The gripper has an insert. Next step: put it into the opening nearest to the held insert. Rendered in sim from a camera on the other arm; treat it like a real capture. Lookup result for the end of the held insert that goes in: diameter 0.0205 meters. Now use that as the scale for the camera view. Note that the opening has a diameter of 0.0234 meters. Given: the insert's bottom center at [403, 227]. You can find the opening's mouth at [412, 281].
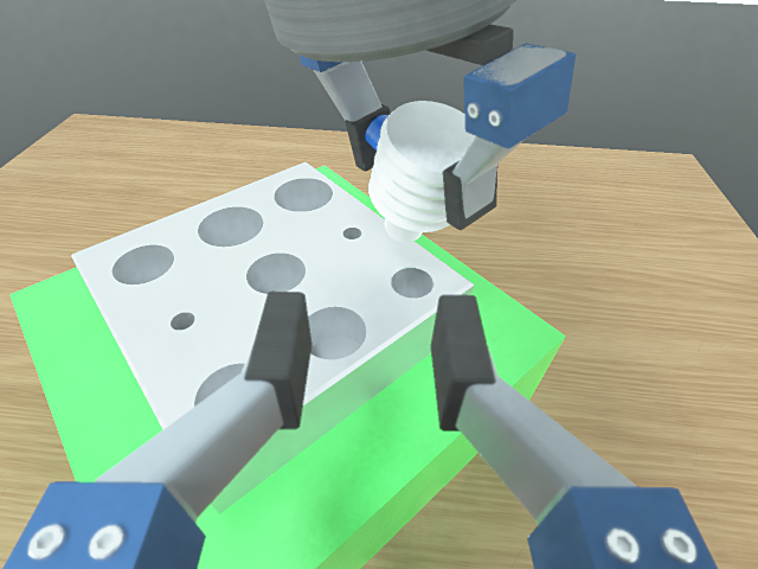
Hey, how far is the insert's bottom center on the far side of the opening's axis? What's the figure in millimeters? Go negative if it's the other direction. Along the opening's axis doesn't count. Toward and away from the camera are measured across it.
11
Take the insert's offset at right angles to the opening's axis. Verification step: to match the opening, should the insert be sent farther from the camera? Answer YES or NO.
NO
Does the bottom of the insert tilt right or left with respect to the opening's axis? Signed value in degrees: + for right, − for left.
-11
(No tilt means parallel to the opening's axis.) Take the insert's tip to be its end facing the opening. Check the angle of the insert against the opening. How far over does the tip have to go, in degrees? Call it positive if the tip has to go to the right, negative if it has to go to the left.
+11°
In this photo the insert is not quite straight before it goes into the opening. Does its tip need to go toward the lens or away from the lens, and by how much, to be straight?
Toward the lens, 12°
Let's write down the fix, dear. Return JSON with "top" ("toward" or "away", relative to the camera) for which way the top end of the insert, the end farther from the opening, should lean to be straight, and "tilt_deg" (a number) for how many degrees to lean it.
{"top": "away", "tilt_deg": 12}
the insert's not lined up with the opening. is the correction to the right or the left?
to the right
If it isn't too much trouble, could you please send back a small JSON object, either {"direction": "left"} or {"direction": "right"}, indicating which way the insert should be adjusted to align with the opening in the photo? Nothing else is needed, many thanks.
{"direction": "right"}
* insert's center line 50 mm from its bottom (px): [430, 154]
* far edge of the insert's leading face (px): [405, 213]
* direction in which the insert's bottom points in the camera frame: [-0.18, 0.48, 0.86]
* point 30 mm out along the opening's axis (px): [416, 239]
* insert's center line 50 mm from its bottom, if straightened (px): [409, 136]
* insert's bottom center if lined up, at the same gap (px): [416, 242]
